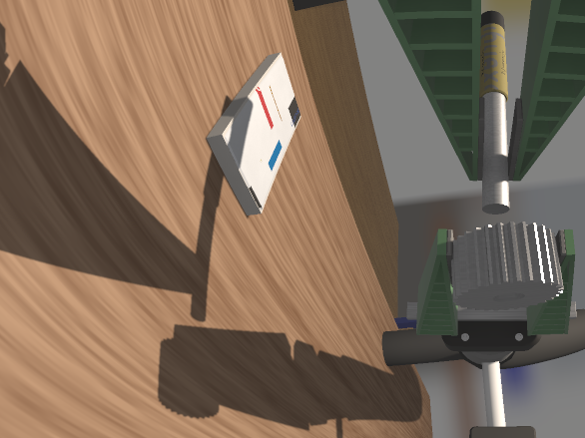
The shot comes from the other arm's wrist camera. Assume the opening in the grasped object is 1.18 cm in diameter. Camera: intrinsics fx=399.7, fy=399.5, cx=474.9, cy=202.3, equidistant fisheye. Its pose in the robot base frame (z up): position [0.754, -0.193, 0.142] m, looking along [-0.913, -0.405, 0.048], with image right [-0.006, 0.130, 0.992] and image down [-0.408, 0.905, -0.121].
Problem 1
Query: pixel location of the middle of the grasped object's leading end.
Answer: (503, 244)

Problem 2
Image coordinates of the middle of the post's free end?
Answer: (495, 209)

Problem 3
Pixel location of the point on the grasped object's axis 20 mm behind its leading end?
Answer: (508, 295)

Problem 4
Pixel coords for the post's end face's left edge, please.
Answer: (482, 209)

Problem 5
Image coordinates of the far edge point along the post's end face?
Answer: (496, 214)

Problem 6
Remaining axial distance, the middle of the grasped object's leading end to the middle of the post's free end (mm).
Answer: 16.5 mm

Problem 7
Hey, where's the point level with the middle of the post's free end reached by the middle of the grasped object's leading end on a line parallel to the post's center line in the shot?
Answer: (502, 205)

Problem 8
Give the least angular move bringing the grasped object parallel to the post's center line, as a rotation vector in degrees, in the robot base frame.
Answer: [-4, 1, 5]

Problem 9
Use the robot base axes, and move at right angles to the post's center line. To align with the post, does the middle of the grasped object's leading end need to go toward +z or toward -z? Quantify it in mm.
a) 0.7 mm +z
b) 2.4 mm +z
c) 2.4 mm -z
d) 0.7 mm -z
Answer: c

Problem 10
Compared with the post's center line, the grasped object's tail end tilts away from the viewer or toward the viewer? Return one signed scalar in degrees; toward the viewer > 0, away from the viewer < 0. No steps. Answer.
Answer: 4

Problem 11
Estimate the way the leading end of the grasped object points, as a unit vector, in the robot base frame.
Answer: [-0.08, -0.99, 0.06]

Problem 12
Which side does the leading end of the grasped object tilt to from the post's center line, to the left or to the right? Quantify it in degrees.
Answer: left, 5 degrees

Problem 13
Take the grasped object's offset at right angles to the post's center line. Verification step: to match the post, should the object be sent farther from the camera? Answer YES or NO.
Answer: YES

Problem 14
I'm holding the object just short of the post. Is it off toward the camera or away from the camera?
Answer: It's off toward the camera.

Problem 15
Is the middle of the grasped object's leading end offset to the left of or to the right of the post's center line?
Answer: right

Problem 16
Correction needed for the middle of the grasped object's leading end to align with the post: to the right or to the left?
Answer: left

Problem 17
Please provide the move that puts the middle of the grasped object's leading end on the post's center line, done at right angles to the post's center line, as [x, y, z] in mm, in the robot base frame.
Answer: [-3.9, -0.3, -2.4]

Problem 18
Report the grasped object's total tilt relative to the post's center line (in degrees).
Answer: 6 degrees
